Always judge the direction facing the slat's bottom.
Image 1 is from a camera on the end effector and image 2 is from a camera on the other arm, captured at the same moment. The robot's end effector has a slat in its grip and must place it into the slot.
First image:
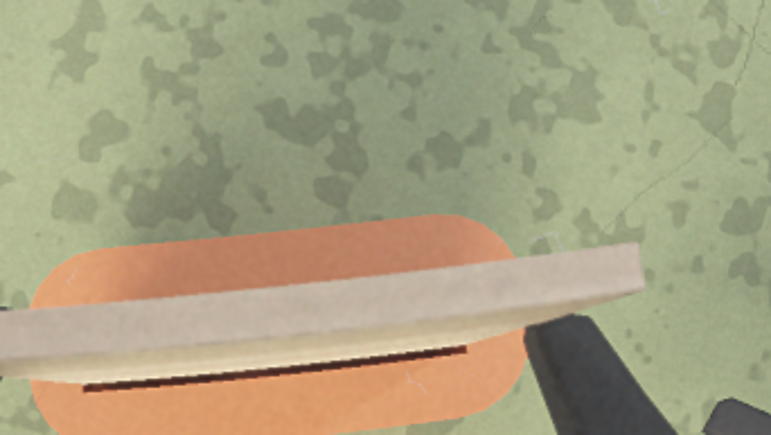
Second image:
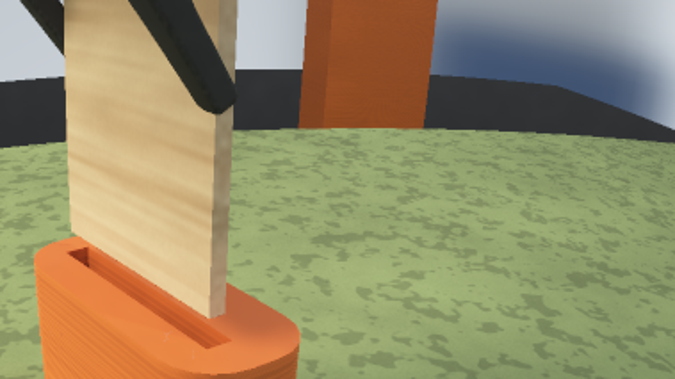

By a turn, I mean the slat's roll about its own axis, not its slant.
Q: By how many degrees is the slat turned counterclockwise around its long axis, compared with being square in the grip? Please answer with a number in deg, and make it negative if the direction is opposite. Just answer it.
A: -7
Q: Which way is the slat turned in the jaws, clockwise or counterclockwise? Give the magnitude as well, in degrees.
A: clockwise, 7°
